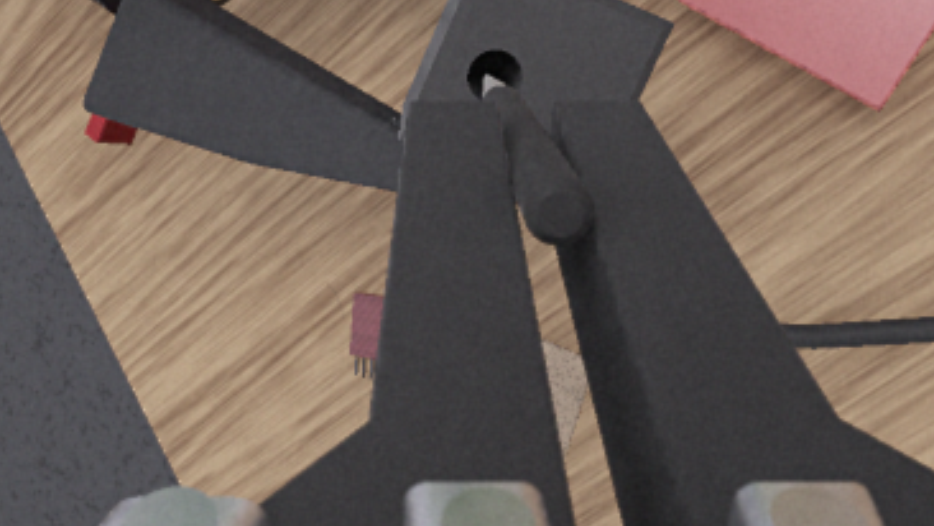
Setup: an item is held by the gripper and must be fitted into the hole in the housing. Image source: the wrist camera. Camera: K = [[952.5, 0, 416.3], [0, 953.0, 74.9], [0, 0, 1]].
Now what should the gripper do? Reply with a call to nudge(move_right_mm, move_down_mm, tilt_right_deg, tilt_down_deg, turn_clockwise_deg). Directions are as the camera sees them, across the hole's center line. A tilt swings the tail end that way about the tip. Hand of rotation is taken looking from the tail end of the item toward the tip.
nudge(1.4, 0.1, 0, 0, 0)

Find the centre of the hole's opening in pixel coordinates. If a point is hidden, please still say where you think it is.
x=495, y=77

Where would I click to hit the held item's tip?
x=487, y=78

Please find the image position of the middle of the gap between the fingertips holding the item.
x=522, y=159

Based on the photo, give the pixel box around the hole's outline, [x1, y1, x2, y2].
[467, 49, 522, 104]

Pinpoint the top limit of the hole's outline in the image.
x=495, y=49

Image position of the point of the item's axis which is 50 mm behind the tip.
x=521, y=142

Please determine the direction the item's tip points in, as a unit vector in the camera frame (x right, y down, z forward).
[0.00, -0.13, 0.99]

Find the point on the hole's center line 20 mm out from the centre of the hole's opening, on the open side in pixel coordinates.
x=506, y=97

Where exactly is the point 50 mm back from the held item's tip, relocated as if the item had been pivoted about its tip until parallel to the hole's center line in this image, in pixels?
x=521, y=145

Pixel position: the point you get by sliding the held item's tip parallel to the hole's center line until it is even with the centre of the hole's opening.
x=486, y=76

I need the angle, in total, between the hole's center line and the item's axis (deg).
0 deg
